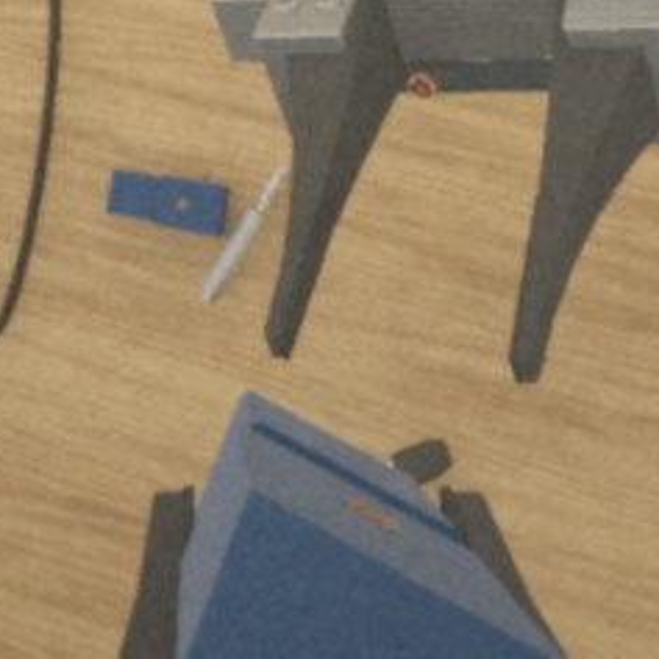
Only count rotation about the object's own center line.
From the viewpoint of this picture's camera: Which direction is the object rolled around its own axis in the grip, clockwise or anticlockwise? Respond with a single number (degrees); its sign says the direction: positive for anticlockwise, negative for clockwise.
-25

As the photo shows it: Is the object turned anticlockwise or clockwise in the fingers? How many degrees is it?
25° clockwise

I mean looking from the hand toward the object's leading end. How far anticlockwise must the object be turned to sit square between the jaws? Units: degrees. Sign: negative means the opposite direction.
25

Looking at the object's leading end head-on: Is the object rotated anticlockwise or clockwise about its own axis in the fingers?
Anticlockwise
